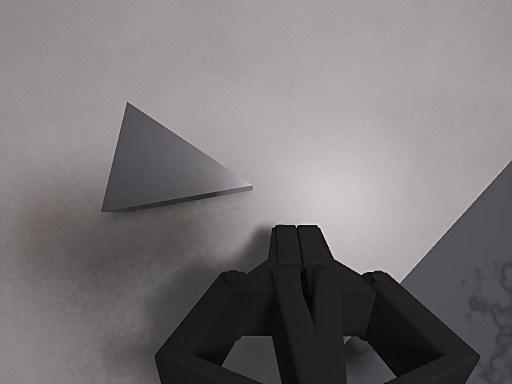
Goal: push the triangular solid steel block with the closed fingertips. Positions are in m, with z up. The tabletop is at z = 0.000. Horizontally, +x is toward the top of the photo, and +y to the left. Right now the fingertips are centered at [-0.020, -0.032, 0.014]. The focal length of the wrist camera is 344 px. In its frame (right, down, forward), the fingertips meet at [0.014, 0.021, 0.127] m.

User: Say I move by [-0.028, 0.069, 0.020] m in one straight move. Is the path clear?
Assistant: Yes

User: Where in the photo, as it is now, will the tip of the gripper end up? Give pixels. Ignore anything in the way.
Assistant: [78, 347]

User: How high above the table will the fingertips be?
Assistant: 0.035 m

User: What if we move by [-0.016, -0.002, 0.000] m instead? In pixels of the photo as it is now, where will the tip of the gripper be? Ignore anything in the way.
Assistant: [300, 293]

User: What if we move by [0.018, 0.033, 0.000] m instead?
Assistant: [205, 199]

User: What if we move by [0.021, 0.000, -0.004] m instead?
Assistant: [292, 193]

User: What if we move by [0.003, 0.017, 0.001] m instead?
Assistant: [248, 240]
